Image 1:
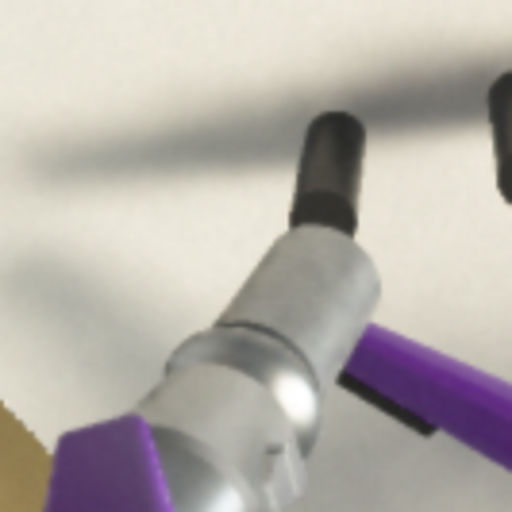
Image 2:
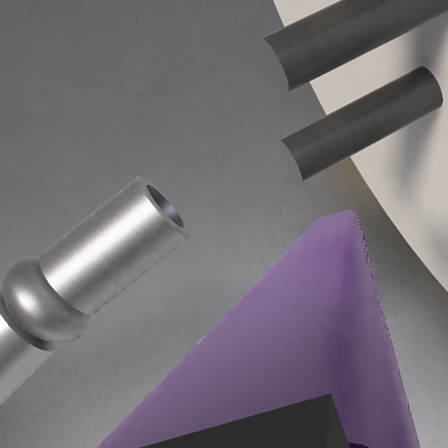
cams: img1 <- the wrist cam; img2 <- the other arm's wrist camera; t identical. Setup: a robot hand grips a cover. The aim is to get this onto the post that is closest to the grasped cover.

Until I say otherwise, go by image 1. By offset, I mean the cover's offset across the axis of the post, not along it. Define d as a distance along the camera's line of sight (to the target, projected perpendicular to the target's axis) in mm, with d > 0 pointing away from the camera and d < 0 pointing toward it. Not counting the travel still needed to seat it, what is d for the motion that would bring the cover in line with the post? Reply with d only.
3.4
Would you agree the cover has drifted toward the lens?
Yes
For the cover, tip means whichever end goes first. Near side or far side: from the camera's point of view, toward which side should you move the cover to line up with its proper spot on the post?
Far side
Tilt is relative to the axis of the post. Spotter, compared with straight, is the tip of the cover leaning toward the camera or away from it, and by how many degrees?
Toward the camera, 8°
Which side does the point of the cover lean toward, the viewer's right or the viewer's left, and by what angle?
The viewer's right, 14°
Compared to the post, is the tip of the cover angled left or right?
Right.
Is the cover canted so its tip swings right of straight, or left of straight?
Right
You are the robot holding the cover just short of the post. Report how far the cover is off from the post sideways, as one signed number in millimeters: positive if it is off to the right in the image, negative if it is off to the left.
+1.1 mm
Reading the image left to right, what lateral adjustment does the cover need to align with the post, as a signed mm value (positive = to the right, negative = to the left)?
-1.1 mm
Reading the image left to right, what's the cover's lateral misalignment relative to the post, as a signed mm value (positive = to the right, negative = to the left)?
+1.1 mm
